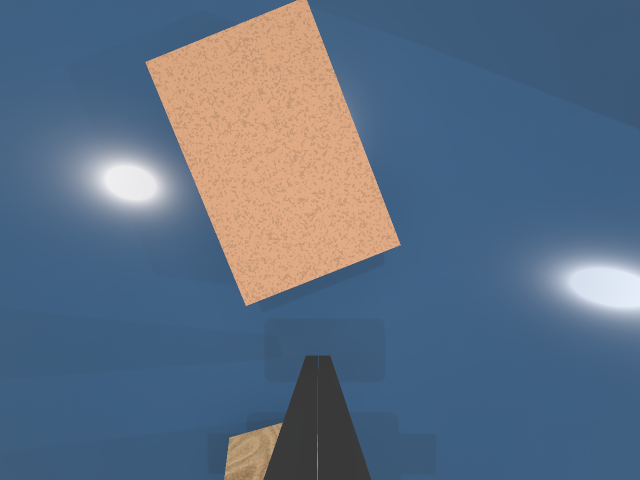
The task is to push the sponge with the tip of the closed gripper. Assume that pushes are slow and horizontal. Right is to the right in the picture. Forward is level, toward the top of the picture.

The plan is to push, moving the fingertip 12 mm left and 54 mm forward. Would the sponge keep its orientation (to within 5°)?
Yes.

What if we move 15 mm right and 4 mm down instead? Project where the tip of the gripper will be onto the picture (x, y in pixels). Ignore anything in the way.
[349, 360]

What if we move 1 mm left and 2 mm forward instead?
[316, 360]
